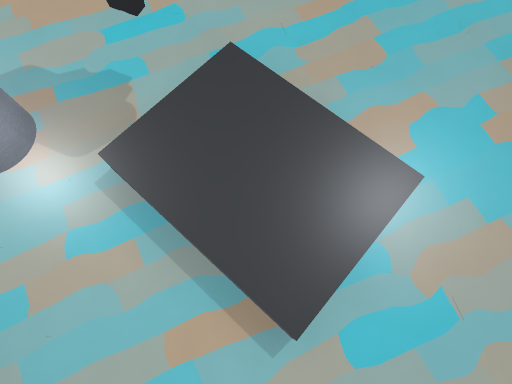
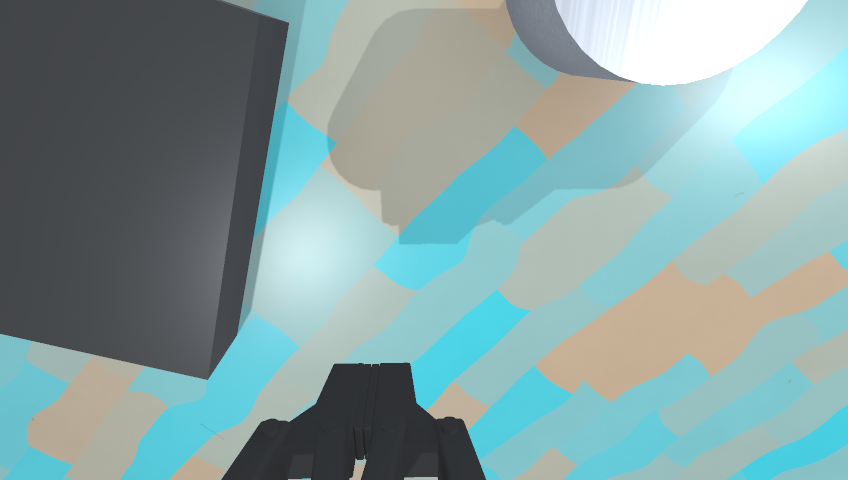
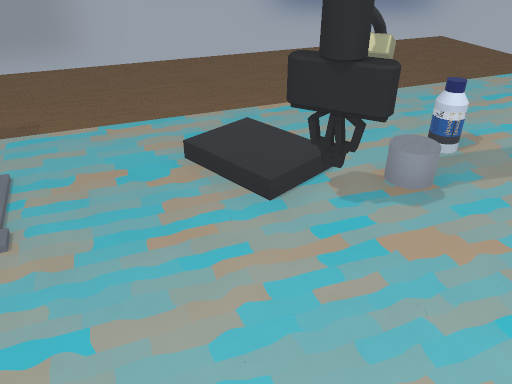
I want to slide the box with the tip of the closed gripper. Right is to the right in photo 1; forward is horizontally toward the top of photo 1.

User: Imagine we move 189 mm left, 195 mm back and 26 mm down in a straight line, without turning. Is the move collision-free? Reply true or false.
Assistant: false
